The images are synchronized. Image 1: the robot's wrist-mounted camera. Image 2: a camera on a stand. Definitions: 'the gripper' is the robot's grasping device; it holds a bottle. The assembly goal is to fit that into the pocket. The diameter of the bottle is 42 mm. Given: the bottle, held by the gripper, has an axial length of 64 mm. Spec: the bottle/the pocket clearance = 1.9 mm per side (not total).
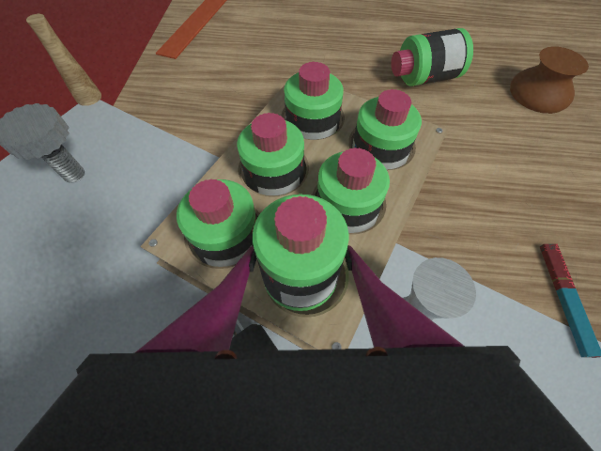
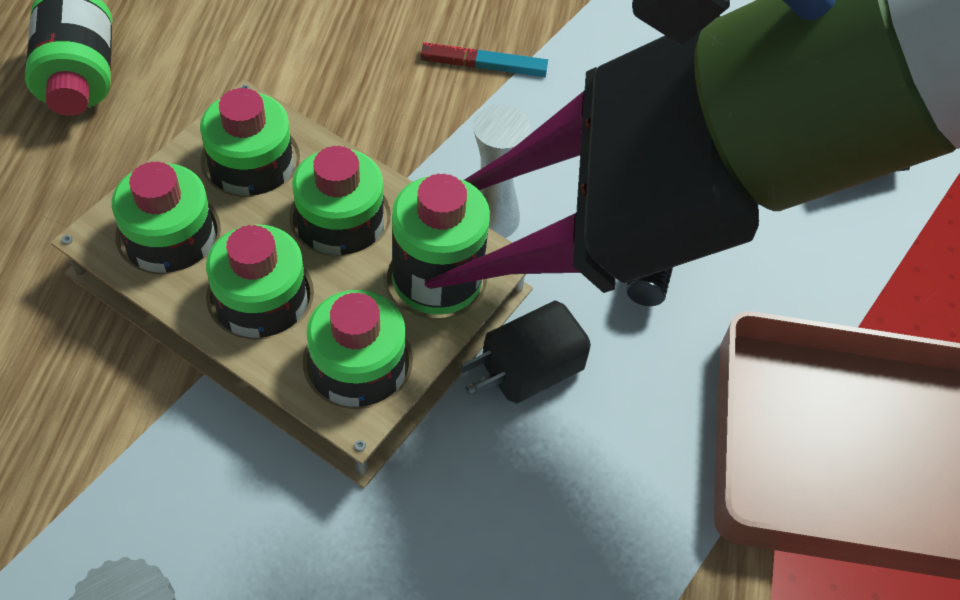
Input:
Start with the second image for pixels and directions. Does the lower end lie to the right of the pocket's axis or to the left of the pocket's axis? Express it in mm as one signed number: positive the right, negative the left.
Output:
+0.9

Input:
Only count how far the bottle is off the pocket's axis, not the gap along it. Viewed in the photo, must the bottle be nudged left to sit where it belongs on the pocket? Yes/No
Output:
Yes

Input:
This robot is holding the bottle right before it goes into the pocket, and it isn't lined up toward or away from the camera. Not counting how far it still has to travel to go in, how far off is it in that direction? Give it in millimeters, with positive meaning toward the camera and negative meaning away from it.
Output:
+3.5 mm
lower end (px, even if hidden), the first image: (300, 274)
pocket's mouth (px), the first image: (306, 274)
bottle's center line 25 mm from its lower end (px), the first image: (300, 257)
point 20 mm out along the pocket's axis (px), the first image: (306, 260)
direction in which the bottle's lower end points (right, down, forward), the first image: [-0.02, 0.50, 0.87]
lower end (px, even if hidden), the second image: (437, 278)
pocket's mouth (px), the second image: (435, 275)
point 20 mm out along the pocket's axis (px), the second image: (436, 251)
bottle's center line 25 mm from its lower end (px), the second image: (439, 247)
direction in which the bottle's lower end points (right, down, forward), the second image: [-0.07, 0.55, 0.83]
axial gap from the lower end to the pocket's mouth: 2.5 mm
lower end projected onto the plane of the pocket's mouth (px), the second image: (436, 281)
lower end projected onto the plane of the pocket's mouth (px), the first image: (300, 276)
